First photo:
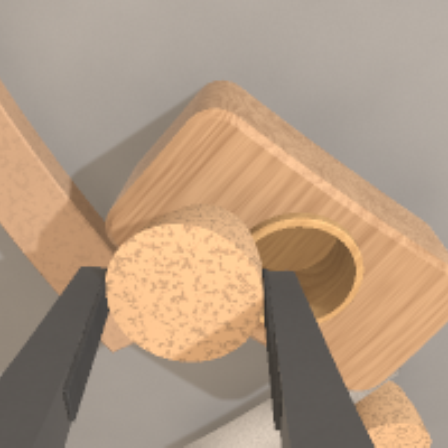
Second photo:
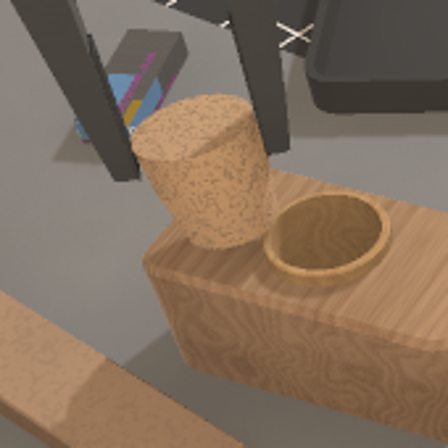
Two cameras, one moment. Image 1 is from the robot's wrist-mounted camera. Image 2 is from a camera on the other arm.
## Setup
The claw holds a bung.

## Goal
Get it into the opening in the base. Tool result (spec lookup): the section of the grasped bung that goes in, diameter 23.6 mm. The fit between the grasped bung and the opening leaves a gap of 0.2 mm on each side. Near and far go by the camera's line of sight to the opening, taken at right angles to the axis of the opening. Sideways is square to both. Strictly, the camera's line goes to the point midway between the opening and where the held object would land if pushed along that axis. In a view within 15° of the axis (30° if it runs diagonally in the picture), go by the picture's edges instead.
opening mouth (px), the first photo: (296,277)
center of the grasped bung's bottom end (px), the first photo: (204,251)
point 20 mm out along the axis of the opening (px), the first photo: (305,333)
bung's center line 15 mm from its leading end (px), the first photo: (191,278)
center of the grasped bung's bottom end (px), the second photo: (233,221)
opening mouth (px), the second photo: (325,231)
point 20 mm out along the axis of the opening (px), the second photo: (303,157)
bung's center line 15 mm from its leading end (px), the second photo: (206,161)
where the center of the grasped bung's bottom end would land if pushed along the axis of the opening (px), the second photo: (235,228)
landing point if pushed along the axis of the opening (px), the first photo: (204,247)
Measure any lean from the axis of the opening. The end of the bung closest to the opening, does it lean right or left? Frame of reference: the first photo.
It leans right.
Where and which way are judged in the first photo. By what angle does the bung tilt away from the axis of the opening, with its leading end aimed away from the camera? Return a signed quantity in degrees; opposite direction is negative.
9
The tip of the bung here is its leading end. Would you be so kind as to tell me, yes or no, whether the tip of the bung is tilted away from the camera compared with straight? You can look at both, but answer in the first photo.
Yes
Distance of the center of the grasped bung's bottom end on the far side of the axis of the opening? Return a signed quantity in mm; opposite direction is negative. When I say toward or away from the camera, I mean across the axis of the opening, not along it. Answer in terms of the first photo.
-8
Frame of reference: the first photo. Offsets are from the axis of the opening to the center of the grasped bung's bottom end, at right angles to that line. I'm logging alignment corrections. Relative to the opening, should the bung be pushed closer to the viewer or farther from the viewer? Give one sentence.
It should be pushed farther from the viewer.
